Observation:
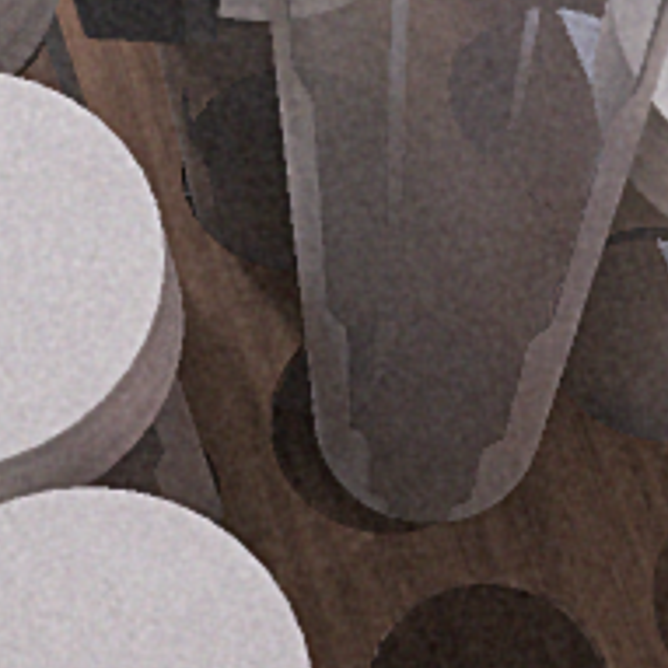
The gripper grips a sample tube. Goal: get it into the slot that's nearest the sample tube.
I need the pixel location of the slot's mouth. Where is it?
(387, 419)
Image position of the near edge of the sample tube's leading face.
(422, 514)
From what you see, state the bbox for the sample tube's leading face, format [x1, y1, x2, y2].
[326, 322, 529, 514]
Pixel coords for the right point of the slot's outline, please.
(505, 428)
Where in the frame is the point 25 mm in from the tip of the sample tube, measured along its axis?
(436, 339)
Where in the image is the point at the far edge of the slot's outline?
(395, 310)
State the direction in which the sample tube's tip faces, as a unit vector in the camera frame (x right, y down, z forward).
[-0.05, 0.27, 0.96]
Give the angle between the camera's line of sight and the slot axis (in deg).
19
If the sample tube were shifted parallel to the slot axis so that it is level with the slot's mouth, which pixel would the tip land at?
(427, 421)
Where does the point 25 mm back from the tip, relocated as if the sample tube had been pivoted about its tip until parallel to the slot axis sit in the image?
(436, 339)
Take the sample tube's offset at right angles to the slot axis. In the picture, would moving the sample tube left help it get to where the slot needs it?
Yes
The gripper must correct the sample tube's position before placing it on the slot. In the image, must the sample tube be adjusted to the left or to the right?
To the left
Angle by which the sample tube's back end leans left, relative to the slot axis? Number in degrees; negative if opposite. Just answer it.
0
